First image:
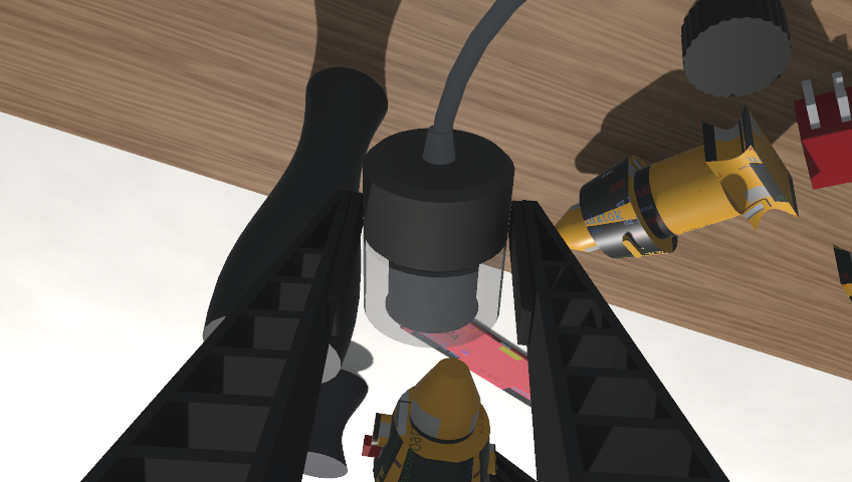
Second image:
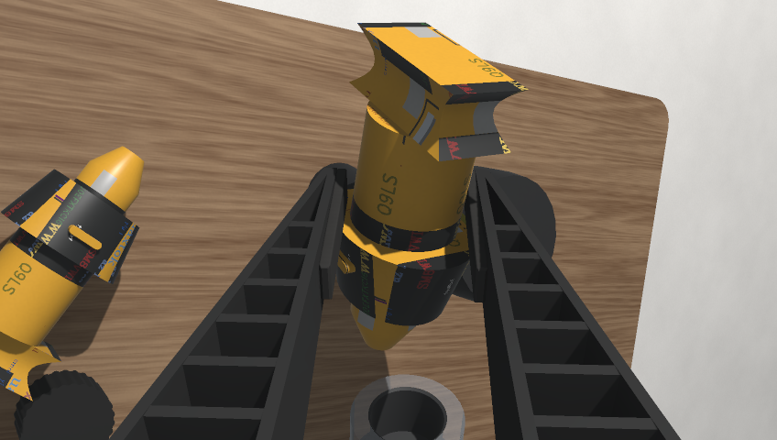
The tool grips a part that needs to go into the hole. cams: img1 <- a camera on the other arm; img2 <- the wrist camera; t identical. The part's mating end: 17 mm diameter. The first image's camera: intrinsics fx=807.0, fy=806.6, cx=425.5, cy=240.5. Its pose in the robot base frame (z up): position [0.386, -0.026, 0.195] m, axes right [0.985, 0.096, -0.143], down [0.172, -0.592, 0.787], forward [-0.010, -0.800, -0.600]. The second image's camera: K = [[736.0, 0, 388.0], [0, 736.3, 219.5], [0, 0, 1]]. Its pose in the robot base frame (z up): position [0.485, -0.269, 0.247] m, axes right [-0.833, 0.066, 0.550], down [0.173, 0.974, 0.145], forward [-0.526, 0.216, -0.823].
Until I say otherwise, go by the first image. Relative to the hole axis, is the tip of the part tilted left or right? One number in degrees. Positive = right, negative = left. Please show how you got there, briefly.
Tip at x=453, y=368
30 mm back along its center line: x=434, y=456
If it were straight, that would be at x=447, y=453
The difference has a component of 12.8 px left
At about 3.8 px/mm, that's 12.8 / 3.8 = 3.4 mm
Its back end leans asin(3.4 / 30) = 7° that way, so its tip points right
Answer: 7
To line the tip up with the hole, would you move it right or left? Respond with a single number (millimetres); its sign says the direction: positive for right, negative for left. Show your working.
Tip at x=453, y=368, hole at x=431, y=303
Gap along the axis ≈ 24.0 mm
Pushed straight in, it lands at x=459, y=289
Its miss has a component of 26.2 px right
Scale that way ≈ 4.45 px/mm
Offset = 26.2 / 4.45 = 5.9 mm
Answer: -5.9
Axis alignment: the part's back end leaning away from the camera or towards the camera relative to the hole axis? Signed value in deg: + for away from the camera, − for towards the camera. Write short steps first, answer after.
Tip at x=453, y=368
30 mm back along its center line: x=434, y=456
If it were straight, that would be at x=447, y=453
The difference has a component of 4.5 px towards the camera
At about 2.91 px/mm, that's 4.5 / 2.91 = 1.5 mm
Its back end leans asin(1.5 / 30) = 3° that way, so its tip points away from the camera
Answer: -3
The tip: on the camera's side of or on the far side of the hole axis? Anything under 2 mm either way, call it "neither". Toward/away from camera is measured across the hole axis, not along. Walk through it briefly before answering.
The first image: tip at x=453, y=368, hole at x=431, y=303
The second image: tip at x=379, y=339, hole at x=407, y=415
Let g be the gap along the axis, d the offset away from the first image's camera, and s the offset to the right in the first image
s ≈ 5.9 mm
In the first image it looks 15.5 mm out along the axis: 0.79 g - 0.61 d + 0.01 s = 15.5
In the second image it looks 17.5 mm out along the axis: 0.68 g + 0.6 d - 0.42 s = 17.5
Solving: g = 24.1 mm, d = 5.9 mm
Answer: far side
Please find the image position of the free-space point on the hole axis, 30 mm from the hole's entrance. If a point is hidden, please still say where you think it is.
x=427, y=402
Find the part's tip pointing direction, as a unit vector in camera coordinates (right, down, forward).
[0.15, -0.85, -0.50]
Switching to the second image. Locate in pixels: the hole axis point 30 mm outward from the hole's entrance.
x=414, y=327
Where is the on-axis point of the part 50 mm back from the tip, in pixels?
x=416, y=161
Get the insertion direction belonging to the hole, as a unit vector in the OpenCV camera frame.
[-0.04, 0.84, 0.54]
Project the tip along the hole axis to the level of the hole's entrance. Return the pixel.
x=376, y=408
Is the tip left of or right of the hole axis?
left
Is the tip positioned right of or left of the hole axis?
left
